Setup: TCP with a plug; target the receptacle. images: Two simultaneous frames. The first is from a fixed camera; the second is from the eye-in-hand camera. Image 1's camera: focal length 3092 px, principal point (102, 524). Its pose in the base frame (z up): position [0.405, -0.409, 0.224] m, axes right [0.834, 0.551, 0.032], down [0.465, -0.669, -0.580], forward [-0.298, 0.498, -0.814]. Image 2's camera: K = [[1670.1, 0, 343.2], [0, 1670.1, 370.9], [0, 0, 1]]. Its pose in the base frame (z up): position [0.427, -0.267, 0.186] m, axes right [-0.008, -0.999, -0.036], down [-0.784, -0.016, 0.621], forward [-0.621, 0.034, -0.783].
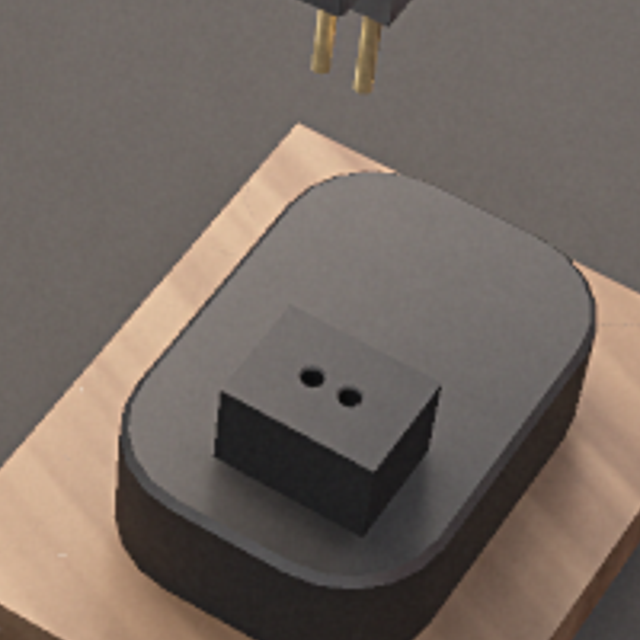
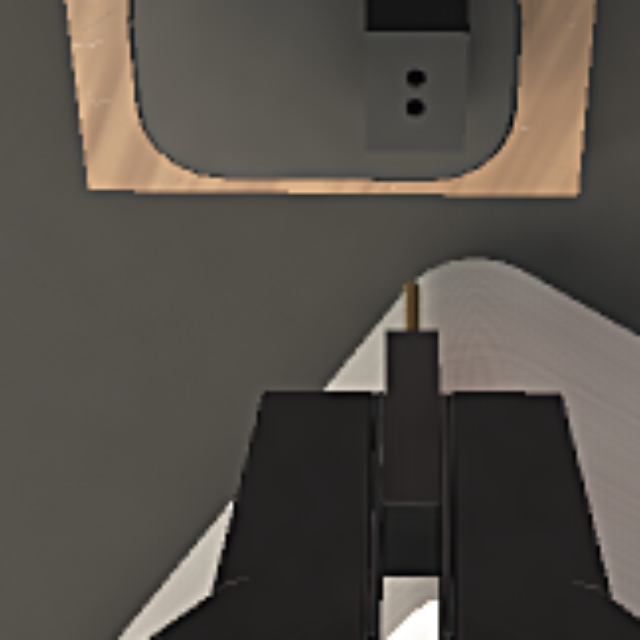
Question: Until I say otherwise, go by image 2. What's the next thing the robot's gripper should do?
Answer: Move the plug 3 mm towards the camera. Then slide it straight in.
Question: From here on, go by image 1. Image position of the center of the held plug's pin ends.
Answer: (342, 77)
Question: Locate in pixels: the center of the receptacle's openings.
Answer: (331, 386)
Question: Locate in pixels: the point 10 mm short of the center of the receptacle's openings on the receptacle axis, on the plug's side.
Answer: (343, 306)
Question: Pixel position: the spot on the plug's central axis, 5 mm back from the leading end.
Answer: (348, 27)
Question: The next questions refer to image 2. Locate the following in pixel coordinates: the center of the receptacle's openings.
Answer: (415, 93)
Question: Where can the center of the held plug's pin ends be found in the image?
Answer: (412, 303)
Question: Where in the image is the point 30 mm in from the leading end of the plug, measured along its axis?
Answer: (411, 534)
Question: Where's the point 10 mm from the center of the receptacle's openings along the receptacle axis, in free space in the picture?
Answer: (415, 142)
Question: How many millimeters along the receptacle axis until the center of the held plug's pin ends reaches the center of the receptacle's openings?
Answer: 34 mm
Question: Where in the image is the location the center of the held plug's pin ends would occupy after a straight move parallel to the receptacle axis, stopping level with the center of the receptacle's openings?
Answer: (413, 117)
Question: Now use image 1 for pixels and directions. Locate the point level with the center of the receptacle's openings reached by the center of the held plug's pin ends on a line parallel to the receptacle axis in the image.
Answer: (302, 369)
